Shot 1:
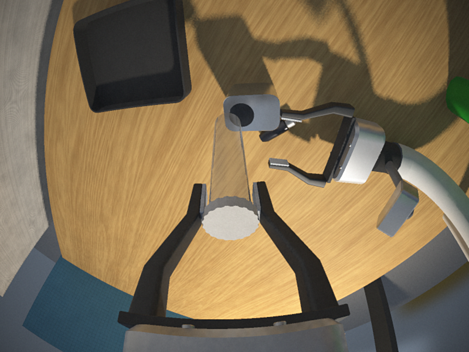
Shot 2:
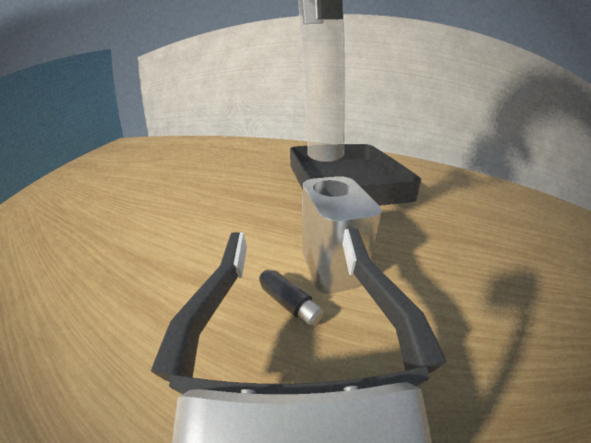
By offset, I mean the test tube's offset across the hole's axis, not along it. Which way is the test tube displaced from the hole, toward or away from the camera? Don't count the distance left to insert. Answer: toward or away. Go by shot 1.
away
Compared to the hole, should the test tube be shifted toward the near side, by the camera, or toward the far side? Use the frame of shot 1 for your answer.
Toward the near side, 5.3 mm.
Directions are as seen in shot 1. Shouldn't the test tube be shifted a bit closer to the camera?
Yes
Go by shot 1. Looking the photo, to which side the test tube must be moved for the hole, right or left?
Right
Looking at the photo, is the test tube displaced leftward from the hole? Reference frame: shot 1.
Yes
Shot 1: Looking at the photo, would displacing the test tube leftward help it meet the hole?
No
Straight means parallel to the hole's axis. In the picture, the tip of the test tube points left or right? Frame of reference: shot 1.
left
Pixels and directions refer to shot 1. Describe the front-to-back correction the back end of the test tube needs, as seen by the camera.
Leaning toward the camera
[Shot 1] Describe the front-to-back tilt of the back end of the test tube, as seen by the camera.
Leaning away from the camera
